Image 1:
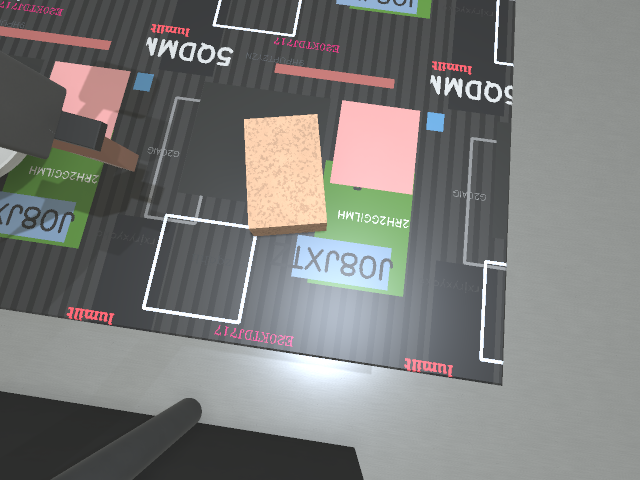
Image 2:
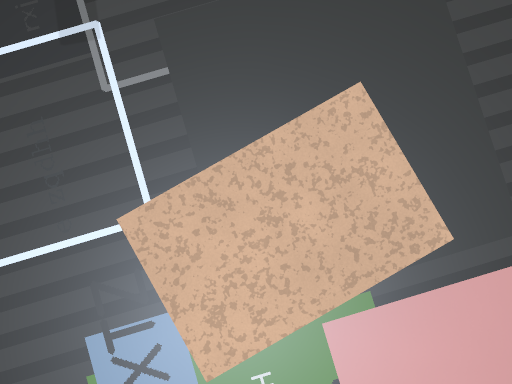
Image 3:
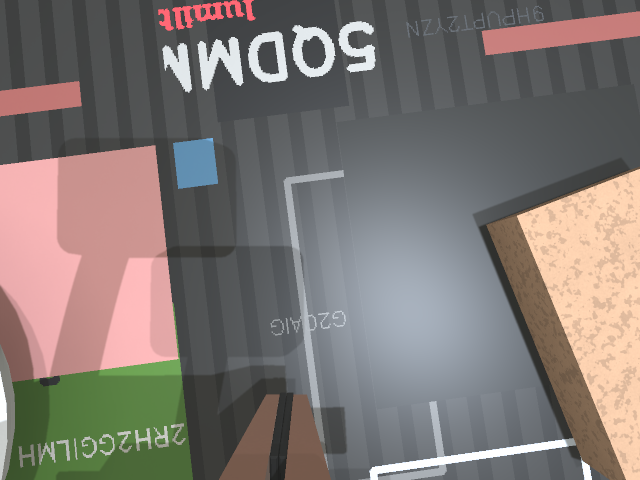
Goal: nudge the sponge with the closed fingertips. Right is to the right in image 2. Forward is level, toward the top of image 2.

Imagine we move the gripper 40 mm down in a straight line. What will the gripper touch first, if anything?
The table
